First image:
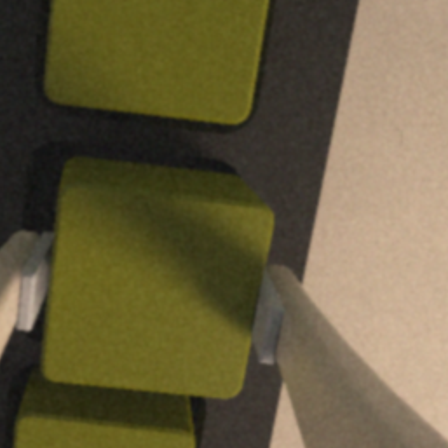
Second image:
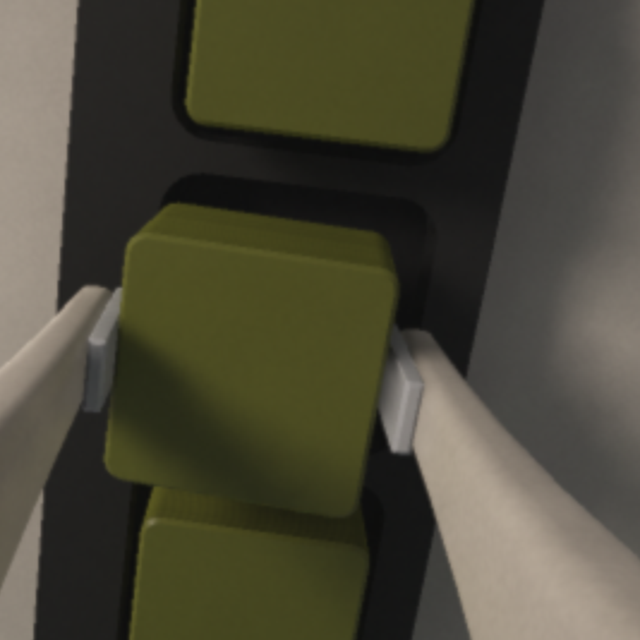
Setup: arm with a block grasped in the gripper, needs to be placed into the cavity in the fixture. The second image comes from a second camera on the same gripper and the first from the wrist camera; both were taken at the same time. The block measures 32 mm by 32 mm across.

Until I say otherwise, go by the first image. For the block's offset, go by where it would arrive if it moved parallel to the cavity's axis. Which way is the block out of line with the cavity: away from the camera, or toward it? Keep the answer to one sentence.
It is out of line toward the camera.
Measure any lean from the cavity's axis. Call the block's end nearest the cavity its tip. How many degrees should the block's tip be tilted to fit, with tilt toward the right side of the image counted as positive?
3°
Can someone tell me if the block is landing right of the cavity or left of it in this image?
It's landing right of it.
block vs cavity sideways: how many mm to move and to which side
3.4 mm, left
